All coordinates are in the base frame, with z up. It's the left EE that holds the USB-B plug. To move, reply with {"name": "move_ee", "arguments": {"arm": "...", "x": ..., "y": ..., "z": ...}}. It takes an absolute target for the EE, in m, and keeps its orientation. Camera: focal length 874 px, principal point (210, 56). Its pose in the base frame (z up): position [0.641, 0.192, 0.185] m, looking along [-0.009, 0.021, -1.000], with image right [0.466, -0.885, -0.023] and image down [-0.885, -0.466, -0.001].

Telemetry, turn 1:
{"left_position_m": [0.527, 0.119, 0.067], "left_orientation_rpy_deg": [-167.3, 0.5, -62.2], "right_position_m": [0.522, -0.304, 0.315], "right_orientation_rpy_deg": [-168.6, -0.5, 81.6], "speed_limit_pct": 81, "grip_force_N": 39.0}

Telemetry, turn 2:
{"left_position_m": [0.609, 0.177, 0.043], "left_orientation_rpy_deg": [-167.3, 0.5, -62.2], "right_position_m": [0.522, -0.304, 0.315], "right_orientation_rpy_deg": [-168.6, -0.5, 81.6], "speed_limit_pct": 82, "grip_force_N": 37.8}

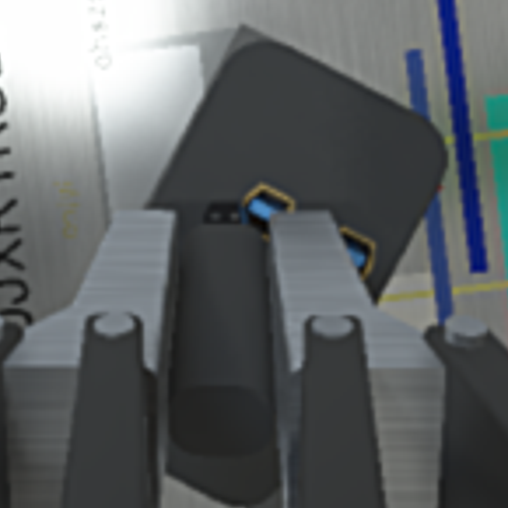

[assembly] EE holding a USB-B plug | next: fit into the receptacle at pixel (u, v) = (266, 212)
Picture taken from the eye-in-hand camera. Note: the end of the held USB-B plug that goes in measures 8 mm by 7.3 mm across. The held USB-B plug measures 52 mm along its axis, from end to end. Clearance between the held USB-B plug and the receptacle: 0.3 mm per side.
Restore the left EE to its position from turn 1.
{"name": "move_ee", "arguments": {"arm": "left", "x": 0.527, "y": 0.119, "z": 0.067}}
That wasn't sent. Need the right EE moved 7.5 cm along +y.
{"name": "move_ee", "arguments": {"arm": "right", "x": 0.522, "y": -0.229, "z": 0.315}}
